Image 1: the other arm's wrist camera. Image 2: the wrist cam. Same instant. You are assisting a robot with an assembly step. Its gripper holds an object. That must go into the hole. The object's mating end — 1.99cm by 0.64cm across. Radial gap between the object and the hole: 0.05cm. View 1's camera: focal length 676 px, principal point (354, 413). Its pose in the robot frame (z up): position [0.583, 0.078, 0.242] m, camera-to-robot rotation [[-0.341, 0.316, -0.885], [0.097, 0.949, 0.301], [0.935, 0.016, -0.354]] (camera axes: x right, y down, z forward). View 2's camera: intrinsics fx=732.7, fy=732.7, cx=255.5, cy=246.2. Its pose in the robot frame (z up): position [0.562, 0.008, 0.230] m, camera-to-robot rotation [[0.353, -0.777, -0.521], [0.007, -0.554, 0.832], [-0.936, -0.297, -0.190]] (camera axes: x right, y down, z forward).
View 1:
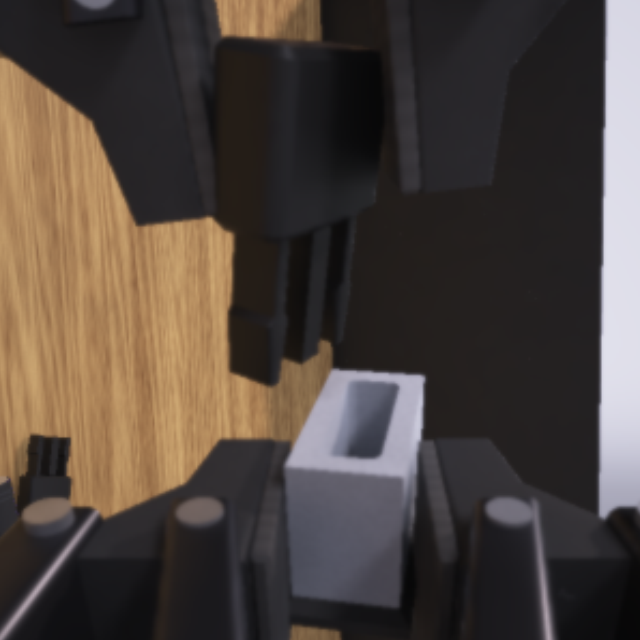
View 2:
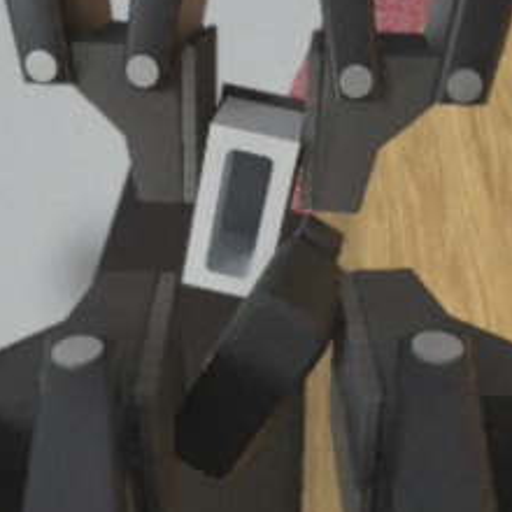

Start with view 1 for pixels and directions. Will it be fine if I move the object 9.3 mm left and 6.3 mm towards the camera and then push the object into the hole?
No. That move goes the wrong way. Swing the object's rear end 7 deg left and 3 deg away from the camera, pivoting on its tip. Twist it 18 deg counterclockwise, as seen from its rear end. Move the object 9.3 mm right and 6.3 mm towards the camera. Then slide it straight in.
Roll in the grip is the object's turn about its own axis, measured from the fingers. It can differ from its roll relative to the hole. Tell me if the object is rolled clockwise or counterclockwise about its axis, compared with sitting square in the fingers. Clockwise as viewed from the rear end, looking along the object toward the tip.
Clockwise
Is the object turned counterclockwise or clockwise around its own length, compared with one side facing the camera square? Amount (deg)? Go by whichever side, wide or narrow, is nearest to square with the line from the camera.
31 deg clockwise
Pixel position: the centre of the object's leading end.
(289, 354)
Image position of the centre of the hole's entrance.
(362, 415)
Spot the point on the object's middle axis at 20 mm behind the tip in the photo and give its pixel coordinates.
(301, 199)
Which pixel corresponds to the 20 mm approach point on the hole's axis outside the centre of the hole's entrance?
(363, 259)
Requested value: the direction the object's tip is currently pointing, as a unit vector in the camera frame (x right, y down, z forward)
[-0.12, 0.86, 0.50]
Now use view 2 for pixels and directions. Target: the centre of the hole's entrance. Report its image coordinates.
(238, 216)
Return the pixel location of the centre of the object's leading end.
(296, 270)
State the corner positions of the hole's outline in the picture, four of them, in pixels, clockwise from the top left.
(227, 147), (275, 157), (248, 280), (203, 270)
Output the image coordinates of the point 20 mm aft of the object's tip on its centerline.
(269, 330)
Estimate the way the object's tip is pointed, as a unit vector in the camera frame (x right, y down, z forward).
[0.22, -0.34, 0.91]
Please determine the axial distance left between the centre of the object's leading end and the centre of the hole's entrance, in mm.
5.9
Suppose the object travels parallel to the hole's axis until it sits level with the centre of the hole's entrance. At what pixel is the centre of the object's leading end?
(298, 254)
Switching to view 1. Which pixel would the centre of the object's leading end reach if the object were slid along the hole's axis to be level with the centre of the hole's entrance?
(291, 395)
